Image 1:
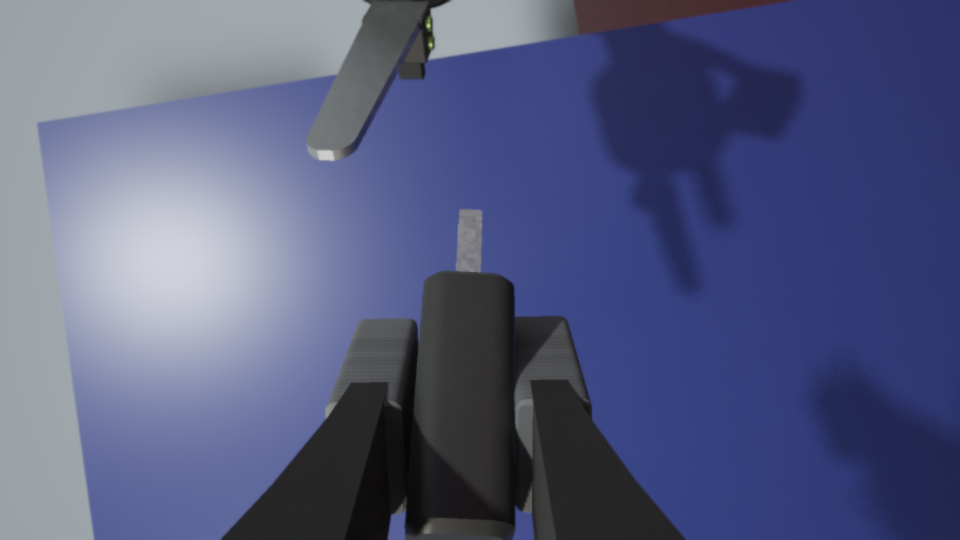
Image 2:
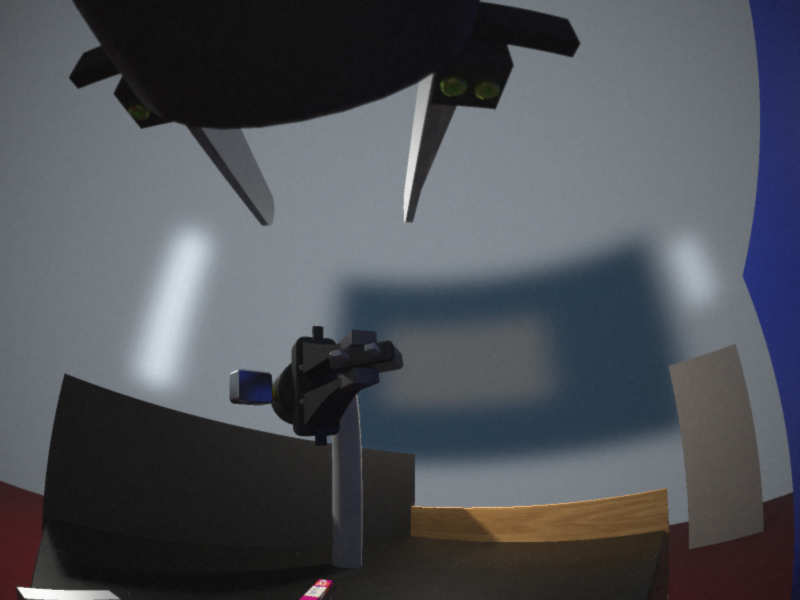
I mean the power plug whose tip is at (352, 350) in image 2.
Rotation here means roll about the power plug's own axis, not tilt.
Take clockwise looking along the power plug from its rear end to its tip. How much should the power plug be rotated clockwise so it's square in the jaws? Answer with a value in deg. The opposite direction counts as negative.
-4
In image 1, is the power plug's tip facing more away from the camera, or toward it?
away
